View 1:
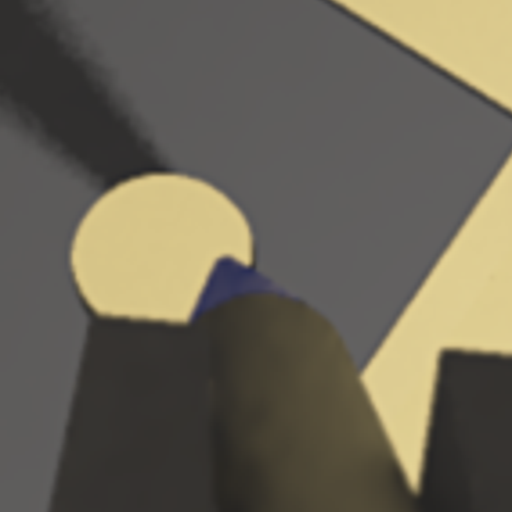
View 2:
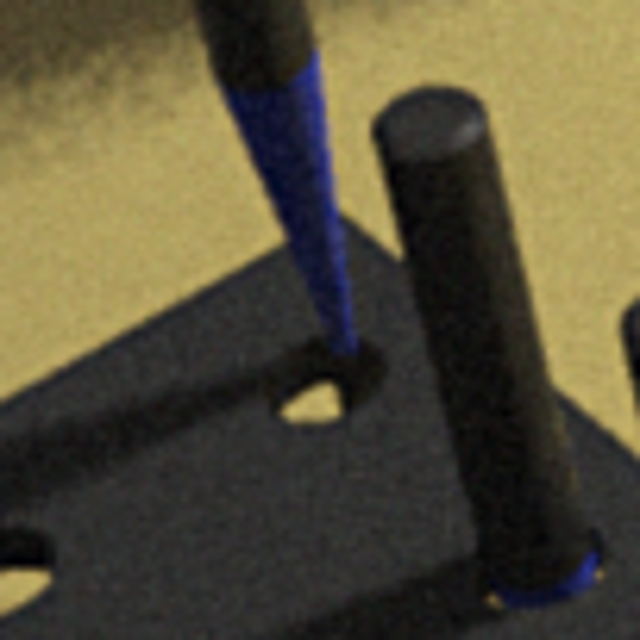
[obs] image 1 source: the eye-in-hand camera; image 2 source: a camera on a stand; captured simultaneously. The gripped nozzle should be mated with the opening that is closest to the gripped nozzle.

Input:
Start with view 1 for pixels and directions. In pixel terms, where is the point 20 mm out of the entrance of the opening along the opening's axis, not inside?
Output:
[173, 322]

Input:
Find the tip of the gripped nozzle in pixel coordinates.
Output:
[226, 269]

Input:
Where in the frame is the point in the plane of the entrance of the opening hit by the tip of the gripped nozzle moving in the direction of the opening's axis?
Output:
[226, 269]

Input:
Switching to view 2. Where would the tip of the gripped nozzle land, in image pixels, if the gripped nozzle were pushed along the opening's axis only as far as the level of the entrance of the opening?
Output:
[344, 349]

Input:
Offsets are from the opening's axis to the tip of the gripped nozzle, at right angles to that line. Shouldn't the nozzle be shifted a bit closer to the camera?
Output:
Yes

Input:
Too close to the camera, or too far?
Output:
Too far.

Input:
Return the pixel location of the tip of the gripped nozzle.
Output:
[344, 347]

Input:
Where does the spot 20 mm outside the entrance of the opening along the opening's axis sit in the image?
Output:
[279, 218]

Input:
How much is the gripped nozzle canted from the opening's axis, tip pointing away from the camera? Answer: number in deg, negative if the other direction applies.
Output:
0

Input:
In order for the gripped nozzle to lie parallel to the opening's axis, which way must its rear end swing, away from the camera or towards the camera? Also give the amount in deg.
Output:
0°

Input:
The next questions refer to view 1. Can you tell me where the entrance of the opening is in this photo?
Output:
[163, 265]

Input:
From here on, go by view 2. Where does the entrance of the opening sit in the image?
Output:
[324, 377]

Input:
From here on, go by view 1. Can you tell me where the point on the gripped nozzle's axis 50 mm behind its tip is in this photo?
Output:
[278, 443]

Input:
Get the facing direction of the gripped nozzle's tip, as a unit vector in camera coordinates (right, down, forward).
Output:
[0.09, -0.16, 0.98]

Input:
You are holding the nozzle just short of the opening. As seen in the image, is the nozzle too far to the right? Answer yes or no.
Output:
Yes

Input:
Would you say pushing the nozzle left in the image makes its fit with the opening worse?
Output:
No
